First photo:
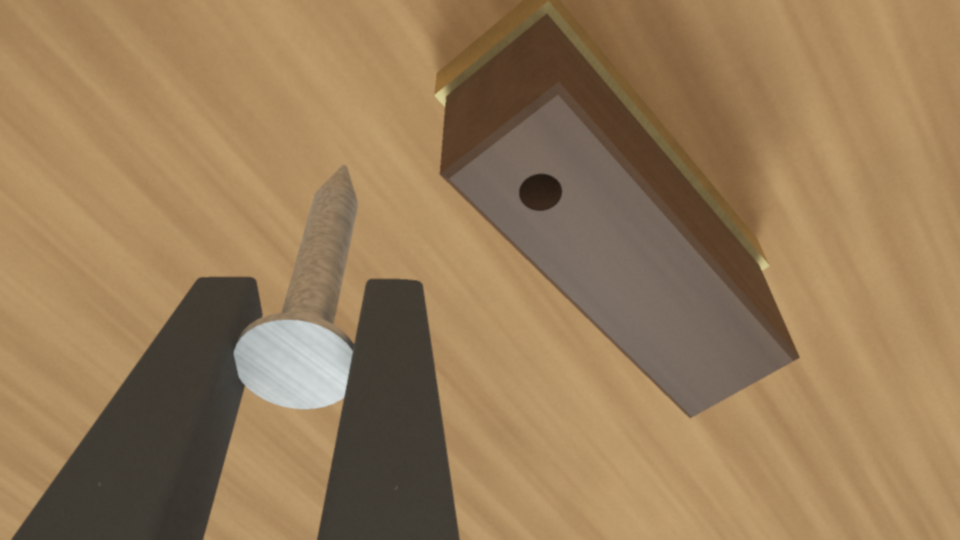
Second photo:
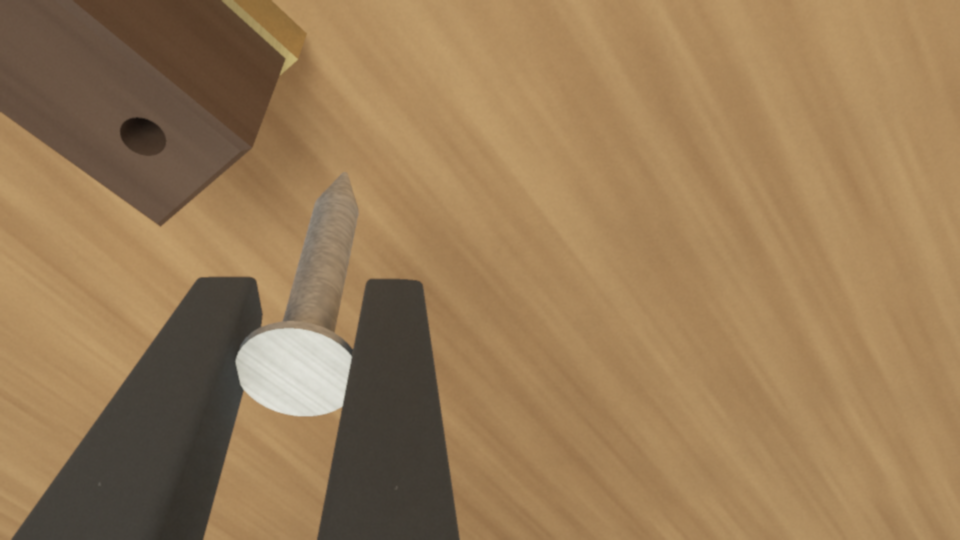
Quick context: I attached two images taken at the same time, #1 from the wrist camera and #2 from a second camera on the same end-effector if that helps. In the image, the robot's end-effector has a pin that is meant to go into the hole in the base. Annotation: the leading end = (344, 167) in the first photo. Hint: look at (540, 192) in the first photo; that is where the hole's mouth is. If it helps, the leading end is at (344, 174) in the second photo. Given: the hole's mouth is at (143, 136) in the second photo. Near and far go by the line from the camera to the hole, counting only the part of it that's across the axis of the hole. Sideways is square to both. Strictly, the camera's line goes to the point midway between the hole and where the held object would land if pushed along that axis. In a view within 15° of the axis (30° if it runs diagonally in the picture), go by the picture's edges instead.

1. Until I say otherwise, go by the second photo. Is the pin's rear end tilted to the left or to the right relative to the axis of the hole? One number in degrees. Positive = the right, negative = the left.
-1
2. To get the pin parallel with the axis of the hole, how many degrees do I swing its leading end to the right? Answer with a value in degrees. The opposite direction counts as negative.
-1
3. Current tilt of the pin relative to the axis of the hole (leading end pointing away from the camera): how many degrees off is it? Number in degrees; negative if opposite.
2
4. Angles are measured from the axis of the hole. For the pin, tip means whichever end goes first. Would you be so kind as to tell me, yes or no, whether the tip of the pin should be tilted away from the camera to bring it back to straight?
No
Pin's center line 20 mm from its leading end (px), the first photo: (320, 267)
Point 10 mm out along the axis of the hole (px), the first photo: (545, 235)
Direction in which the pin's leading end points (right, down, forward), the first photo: [0.01, -0.62, 0.78]
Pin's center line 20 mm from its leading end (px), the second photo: (321, 274)
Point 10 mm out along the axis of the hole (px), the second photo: (116, 184)
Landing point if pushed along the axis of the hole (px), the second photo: (346, 168)
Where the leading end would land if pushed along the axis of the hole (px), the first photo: (345, 161)
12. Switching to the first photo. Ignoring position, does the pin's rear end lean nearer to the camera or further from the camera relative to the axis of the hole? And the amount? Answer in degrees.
Further, 3°
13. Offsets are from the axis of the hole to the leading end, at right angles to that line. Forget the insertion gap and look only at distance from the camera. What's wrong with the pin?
Too close to the camera.
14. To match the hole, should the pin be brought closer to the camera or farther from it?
Farther
